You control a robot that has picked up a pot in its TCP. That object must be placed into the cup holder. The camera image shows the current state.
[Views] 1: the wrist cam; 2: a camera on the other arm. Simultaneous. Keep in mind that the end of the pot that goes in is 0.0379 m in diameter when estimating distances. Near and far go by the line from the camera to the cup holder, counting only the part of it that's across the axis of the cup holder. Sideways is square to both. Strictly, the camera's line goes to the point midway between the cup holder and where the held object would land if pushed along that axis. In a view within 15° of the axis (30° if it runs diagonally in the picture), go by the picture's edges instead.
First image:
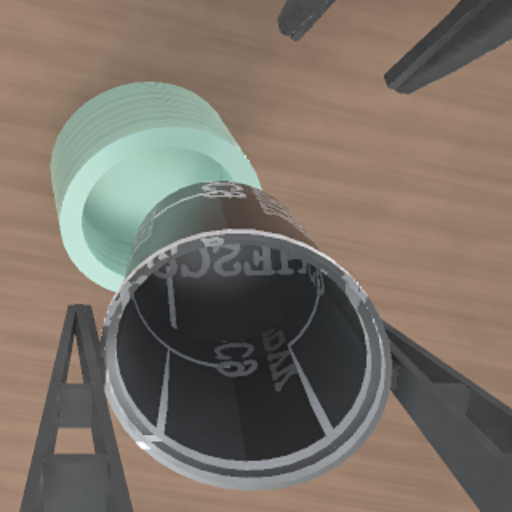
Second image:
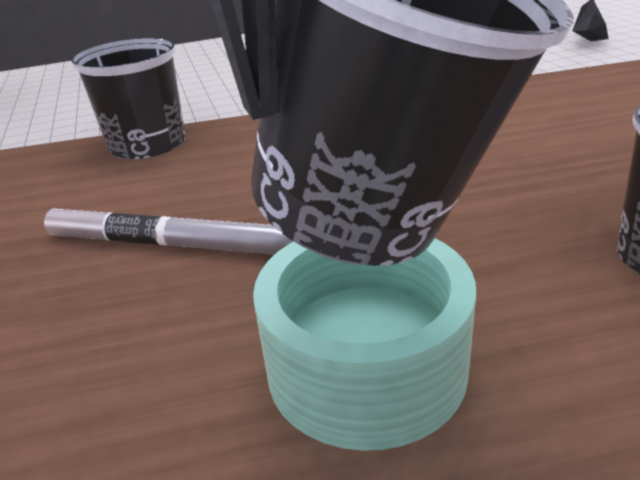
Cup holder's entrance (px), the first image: (161, 217)
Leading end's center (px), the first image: (218, 264)
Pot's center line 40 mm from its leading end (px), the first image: (237, 353)
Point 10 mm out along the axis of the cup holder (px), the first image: (170, 240)
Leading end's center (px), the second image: (346, 197)
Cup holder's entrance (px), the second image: (362, 282)
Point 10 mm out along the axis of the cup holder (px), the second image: (361, 247)
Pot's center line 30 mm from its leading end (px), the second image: (395, 55)
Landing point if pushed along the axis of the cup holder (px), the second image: (352, 305)
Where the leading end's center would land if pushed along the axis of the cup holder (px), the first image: (187, 196)

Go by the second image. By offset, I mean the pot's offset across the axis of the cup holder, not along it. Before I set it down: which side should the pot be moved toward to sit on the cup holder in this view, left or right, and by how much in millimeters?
Right, 2.7 millimeters

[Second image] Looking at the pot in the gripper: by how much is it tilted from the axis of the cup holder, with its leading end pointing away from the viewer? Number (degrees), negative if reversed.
7

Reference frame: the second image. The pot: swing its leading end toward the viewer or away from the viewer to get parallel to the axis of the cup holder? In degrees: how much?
Toward, 7°

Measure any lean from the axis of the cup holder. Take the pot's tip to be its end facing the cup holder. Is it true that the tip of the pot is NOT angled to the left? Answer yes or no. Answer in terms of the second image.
no

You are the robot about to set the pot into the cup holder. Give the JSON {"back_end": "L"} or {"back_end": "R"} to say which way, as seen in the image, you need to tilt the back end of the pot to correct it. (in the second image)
{"back_end": "L"}

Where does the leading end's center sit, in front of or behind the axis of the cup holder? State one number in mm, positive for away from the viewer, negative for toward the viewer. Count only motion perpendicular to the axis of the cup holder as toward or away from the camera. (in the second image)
-8.2
